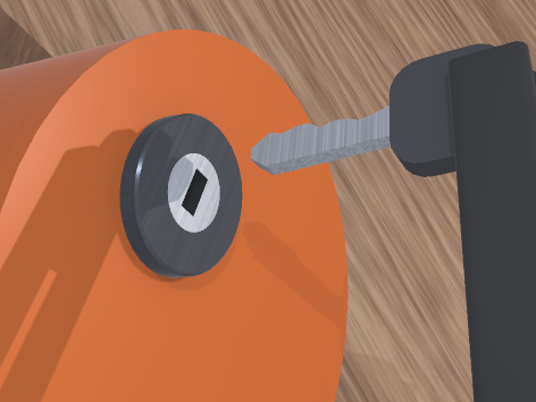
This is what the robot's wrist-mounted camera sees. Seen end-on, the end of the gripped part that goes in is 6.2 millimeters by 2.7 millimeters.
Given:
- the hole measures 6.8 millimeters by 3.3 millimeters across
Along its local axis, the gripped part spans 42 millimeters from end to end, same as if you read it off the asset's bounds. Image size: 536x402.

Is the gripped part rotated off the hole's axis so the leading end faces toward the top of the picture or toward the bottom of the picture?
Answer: down
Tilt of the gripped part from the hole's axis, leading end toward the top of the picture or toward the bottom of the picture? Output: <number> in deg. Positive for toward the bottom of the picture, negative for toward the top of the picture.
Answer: +5.6
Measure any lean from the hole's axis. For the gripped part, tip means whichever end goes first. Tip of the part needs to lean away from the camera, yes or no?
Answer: Yes
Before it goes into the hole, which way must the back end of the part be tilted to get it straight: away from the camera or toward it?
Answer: The back end must be tilted 7.9° toward the camera.
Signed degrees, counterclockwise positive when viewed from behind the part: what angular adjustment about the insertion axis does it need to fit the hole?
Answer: -3.7
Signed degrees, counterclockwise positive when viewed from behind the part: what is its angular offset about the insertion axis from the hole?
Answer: +3.7
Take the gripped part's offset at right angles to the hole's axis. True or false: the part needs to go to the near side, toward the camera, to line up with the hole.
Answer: True
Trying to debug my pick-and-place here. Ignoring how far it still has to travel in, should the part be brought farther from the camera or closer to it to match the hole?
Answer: Closer
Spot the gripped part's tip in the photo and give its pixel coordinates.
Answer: [255, 157]
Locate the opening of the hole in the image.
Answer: [194, 192]
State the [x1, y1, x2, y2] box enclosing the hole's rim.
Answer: [180, 168, 207, 216]
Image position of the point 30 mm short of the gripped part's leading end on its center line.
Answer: [433, 112]
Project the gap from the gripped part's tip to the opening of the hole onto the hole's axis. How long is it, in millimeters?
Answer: 10.1 mm
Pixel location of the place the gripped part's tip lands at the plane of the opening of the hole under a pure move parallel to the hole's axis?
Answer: [204, 164]
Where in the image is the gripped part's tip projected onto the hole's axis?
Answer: [246, 185]
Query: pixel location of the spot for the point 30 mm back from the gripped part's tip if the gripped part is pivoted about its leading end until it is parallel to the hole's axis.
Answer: [427, 133]
